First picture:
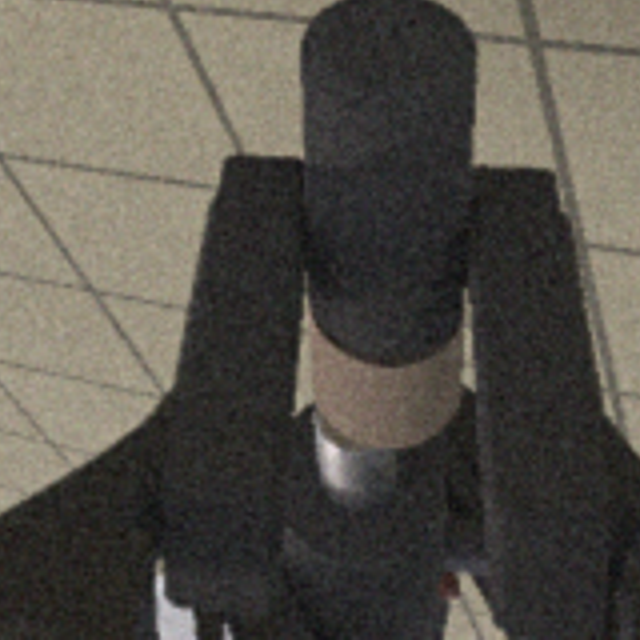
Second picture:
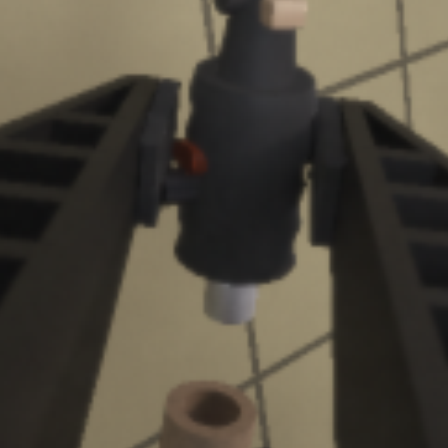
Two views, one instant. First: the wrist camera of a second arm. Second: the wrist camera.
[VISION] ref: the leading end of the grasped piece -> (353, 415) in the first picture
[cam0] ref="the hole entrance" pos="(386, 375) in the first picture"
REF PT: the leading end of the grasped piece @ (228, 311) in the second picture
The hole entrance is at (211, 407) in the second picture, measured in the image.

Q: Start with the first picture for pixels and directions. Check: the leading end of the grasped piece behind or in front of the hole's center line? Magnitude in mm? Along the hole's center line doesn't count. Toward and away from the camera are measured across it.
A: Behind, 4 mm
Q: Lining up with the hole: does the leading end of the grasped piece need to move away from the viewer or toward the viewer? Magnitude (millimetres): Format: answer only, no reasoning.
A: Toward, 4 mm
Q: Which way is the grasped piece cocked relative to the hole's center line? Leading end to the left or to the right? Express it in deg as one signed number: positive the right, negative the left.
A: -2
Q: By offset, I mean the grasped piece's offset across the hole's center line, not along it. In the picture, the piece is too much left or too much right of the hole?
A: Too much left
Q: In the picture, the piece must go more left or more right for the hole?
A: More right
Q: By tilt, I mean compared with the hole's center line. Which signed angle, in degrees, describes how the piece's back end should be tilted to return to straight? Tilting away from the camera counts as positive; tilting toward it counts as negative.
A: -2°
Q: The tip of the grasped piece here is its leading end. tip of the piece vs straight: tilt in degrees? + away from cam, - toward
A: -2°
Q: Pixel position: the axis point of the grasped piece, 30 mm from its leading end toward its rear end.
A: (369, 616)
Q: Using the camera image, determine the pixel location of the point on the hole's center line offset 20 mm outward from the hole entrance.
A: (384, 536)
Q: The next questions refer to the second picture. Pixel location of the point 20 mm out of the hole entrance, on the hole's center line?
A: (236, 260)
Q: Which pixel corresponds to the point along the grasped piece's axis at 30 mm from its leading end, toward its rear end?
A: (255, 70)
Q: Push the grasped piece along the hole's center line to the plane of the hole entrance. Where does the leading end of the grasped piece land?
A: (215, 385)
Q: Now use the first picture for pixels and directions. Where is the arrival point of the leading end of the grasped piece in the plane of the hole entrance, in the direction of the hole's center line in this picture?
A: (352, 326)
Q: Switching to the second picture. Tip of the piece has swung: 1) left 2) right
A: 2
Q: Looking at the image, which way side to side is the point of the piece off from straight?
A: Right
